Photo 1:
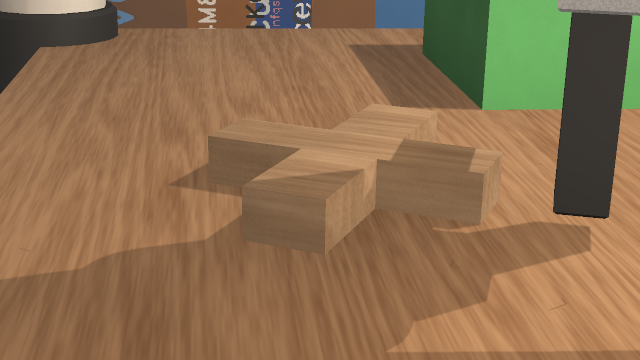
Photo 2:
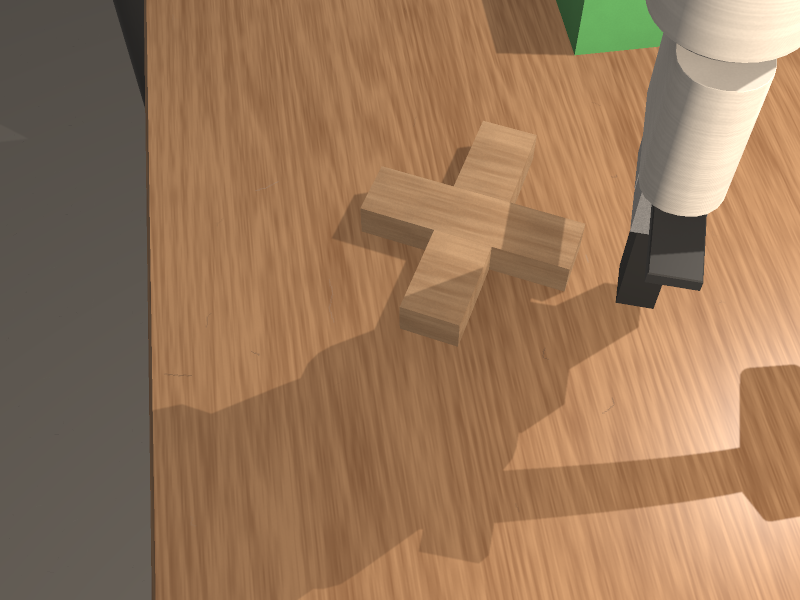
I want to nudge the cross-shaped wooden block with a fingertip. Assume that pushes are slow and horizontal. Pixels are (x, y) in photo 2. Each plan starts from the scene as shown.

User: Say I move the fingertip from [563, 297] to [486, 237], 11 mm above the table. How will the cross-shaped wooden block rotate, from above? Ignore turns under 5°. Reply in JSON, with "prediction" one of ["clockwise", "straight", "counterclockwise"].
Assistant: {"prediction": "counterclockwise"}

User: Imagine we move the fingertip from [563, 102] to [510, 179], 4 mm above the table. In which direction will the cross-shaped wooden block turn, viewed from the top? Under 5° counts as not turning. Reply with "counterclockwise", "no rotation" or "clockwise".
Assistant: no rotation

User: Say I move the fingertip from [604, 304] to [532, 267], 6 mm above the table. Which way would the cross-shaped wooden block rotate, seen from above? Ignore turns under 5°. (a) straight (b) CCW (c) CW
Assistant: a

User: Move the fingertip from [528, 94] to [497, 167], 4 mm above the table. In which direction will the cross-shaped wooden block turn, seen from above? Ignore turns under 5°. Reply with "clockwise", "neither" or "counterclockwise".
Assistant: neither
